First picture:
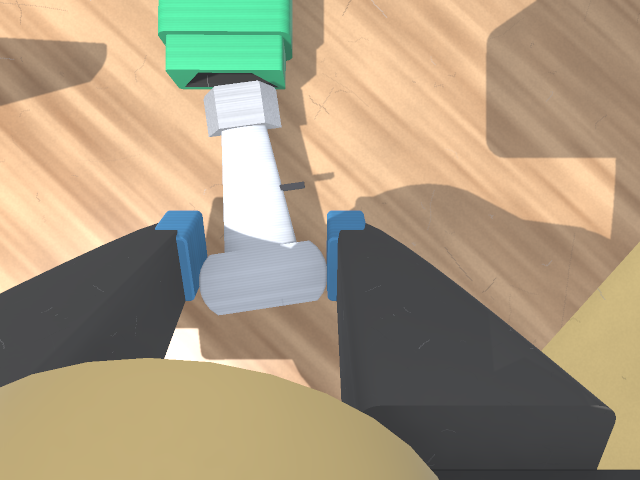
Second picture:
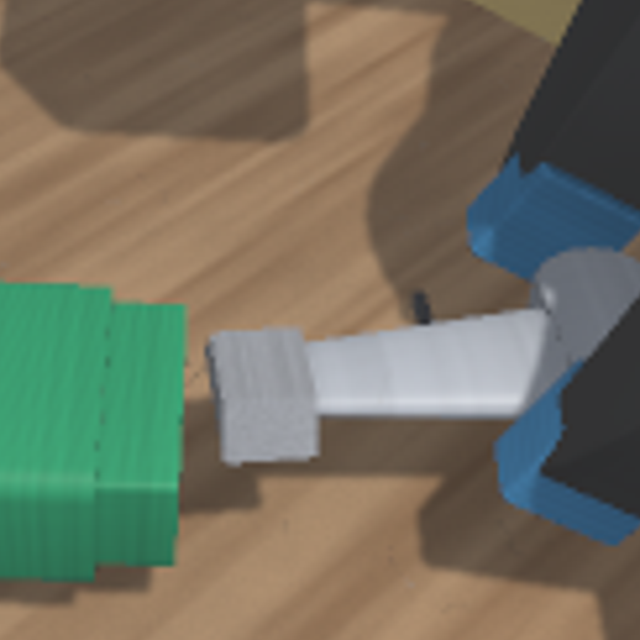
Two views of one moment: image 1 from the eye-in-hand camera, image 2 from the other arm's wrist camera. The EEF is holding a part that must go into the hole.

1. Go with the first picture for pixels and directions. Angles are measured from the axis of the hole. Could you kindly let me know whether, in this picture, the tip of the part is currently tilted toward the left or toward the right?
The tip is tilted toward the left.
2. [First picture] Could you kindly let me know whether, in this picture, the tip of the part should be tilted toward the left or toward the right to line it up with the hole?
The tip should be tilted toward the right.
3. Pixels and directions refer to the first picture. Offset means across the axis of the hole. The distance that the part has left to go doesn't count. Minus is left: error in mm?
2.5 mm
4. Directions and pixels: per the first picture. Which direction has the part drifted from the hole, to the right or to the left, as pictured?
It has drifted to the right.
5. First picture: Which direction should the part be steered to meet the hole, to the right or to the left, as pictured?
It should be steered to the left.
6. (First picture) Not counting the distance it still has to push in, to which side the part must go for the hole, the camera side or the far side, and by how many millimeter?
To the far side, 5.1 mm.
